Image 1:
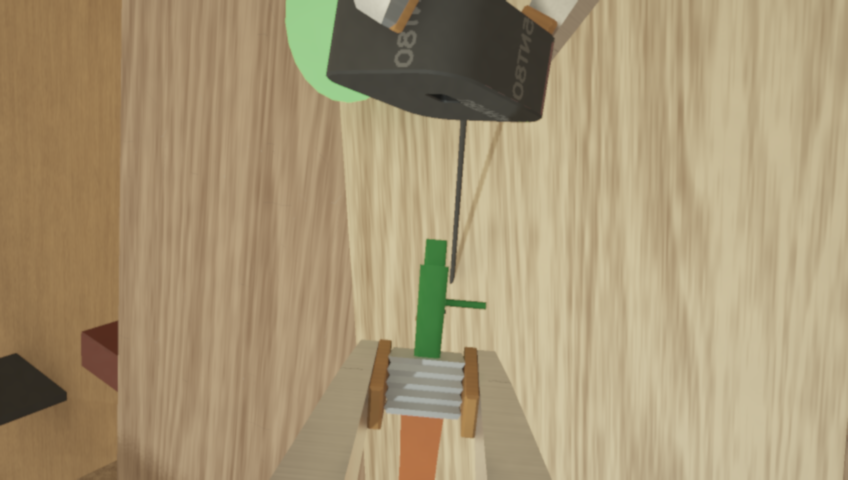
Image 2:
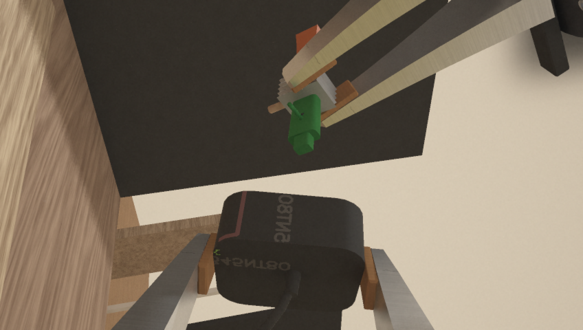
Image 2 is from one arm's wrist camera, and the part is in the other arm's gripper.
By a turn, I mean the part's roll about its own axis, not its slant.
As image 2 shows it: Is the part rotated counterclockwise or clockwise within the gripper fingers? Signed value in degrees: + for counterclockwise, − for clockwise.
0
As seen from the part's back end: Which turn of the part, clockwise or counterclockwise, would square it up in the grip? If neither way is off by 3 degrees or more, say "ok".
ok
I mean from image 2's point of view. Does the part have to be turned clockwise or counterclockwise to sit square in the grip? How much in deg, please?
0 degrees
